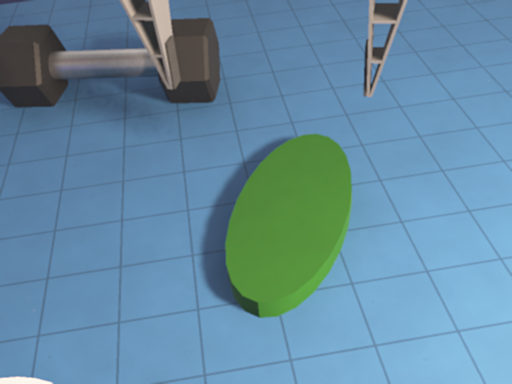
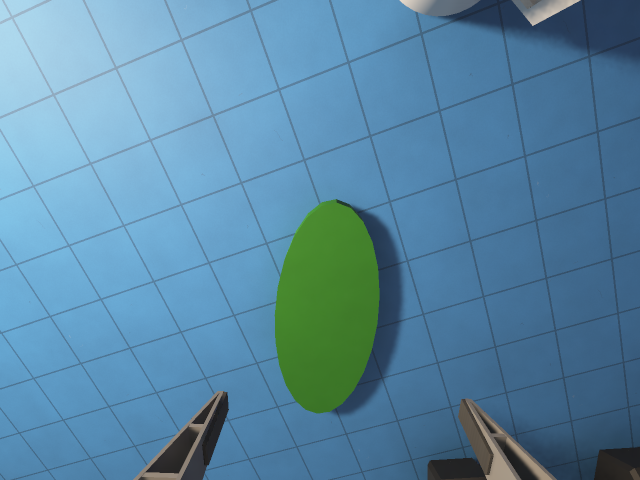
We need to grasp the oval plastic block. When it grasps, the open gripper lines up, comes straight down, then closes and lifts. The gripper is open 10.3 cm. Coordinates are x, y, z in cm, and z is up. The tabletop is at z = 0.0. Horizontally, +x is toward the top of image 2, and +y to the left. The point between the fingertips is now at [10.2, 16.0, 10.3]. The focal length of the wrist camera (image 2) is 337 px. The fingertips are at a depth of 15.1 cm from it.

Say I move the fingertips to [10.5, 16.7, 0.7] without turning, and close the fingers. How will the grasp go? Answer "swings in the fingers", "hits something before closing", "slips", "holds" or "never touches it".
holds

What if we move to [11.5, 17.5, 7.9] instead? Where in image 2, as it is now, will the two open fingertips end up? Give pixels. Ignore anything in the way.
[210, 344] and [414, 350]

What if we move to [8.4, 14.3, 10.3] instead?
[269, 433] and [493, 440]

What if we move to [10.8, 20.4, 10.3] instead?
[130, 388] and [361, 395]

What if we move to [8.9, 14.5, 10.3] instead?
[264, 424] and [490, 431]

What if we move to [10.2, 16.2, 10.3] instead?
[224, 400] and [455, 407]

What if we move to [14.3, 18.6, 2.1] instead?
[219, 253] and [378, 257]

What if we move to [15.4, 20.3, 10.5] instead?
[111, 297] and [369, 304]
